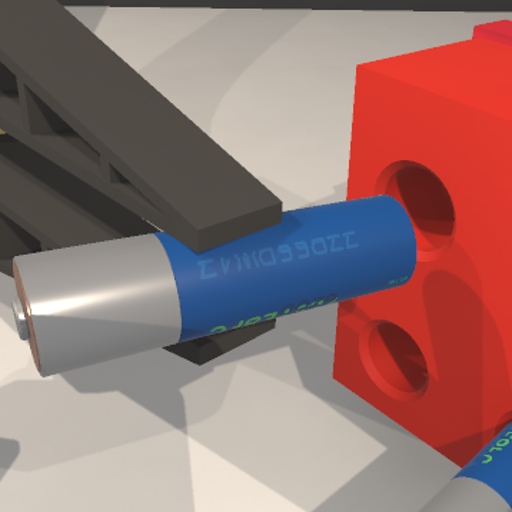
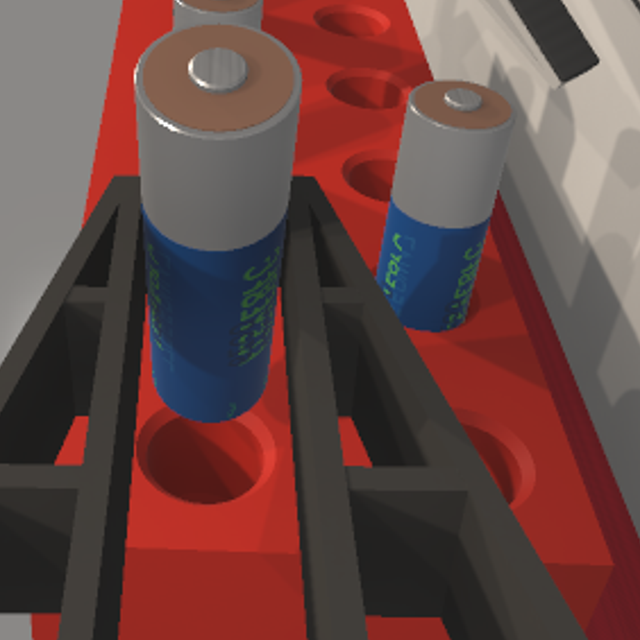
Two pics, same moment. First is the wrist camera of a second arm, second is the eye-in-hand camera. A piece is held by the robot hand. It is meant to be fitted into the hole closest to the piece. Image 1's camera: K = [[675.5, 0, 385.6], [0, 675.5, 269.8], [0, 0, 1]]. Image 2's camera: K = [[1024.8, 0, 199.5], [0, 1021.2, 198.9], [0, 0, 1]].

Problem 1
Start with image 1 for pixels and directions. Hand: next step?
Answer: Swing the piece's rear end 12.5 degrees toward the bottom of the picture and 10.9 degrees toward the viewer, pivoting on its tip. Move the piece 3 mm toward the top of the picture and 3 mm away from the viewer. Then slide it straight in.
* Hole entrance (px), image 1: (413, 212)
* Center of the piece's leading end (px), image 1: (391, 240)
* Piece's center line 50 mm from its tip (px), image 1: (130, 295)
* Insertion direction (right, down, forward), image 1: [0.65, -0.36, 0.67]
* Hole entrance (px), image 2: (206, 448)
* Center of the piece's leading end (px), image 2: (210, 371)
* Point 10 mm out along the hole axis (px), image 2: (208, 405)
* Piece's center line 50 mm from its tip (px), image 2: (215, 165)
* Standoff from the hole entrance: 13 mm
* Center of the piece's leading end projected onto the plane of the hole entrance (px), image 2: (206, 427)
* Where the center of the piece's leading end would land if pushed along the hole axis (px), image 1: (430, 220)
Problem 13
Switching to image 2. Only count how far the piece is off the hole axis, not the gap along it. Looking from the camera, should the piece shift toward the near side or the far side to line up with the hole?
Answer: Near side
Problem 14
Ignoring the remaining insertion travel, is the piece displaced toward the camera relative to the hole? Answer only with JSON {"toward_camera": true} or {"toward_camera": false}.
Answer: {"toward_camera": false}
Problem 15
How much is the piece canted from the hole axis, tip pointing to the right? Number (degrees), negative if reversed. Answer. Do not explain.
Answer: 1.1
